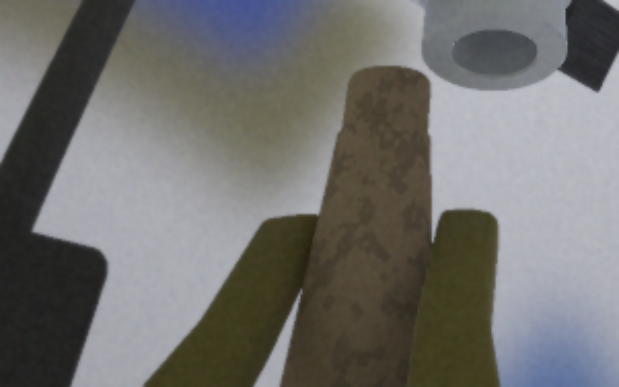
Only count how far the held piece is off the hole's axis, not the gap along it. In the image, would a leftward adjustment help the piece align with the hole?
No
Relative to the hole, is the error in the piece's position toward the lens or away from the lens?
Away from the lens
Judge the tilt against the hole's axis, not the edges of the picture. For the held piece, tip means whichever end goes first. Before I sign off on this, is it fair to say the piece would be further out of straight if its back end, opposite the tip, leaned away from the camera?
Yes
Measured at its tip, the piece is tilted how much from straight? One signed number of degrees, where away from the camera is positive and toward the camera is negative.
-7°
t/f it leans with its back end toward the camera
false
